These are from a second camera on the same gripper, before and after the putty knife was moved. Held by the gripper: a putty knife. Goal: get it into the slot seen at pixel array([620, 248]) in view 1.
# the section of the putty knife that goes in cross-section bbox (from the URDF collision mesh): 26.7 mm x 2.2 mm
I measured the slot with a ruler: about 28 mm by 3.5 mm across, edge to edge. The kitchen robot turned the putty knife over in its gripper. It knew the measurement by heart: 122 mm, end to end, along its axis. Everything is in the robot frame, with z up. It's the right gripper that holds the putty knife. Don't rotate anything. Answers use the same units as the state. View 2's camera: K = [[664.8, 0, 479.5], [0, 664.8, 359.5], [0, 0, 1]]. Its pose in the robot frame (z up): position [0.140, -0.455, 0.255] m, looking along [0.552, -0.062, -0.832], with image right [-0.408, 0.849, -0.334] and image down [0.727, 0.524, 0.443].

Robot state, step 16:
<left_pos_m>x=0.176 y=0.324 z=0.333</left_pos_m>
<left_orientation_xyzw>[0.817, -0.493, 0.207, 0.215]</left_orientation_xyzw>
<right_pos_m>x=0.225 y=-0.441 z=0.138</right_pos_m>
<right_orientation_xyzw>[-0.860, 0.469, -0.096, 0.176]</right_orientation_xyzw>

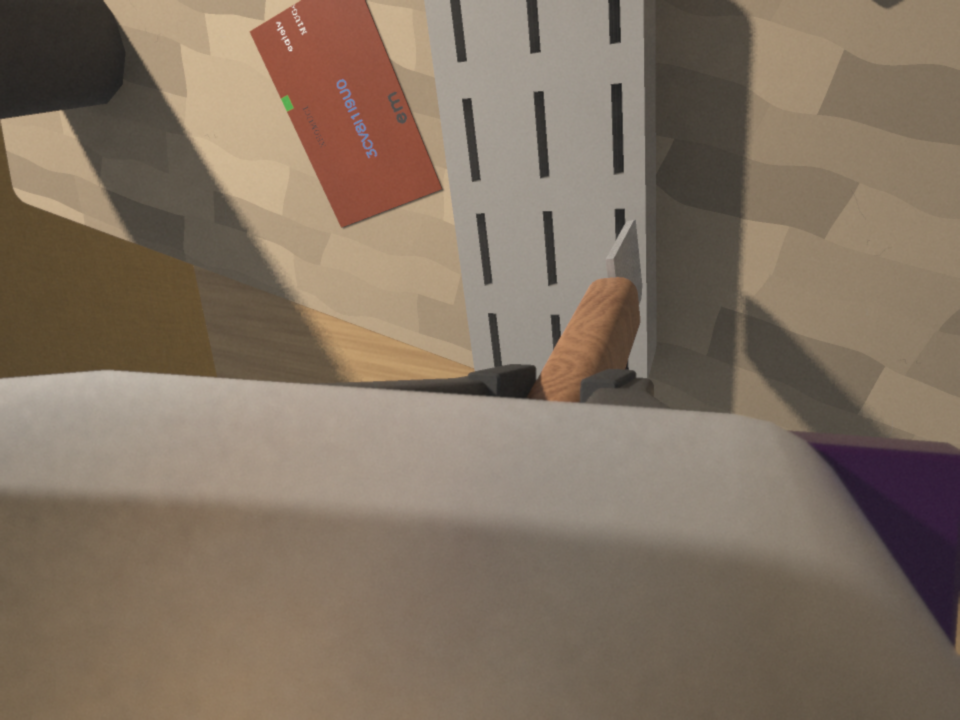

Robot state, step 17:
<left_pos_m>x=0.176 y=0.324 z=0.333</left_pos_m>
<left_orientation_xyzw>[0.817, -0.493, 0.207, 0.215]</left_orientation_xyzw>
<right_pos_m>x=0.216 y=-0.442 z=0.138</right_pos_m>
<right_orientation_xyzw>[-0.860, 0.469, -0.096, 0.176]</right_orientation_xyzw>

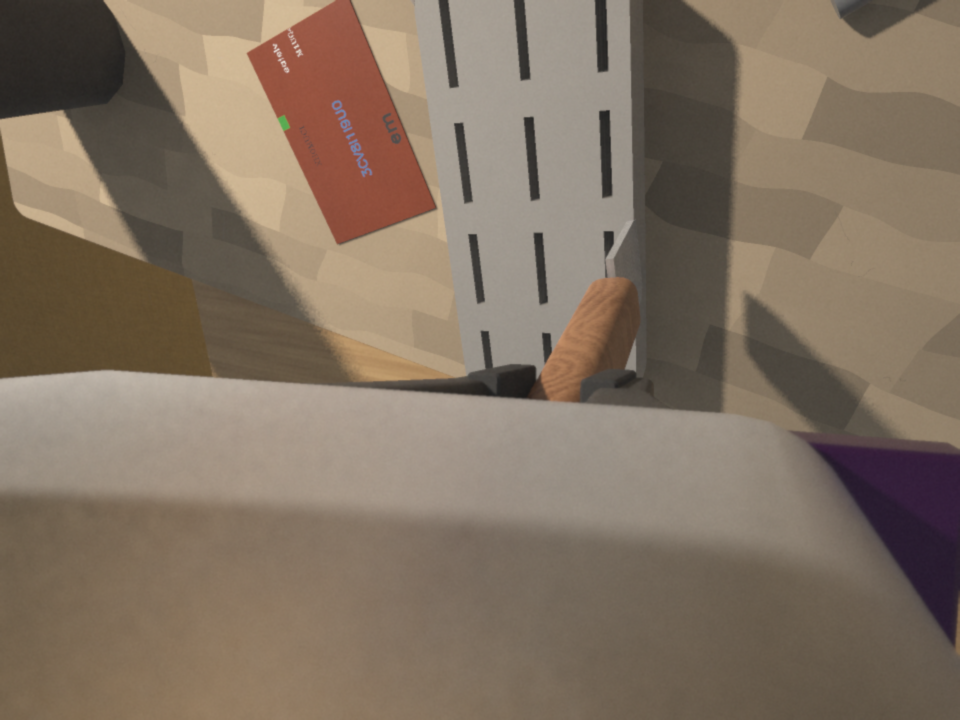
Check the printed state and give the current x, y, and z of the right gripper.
x=0.216 y=-0.442 z=0.138
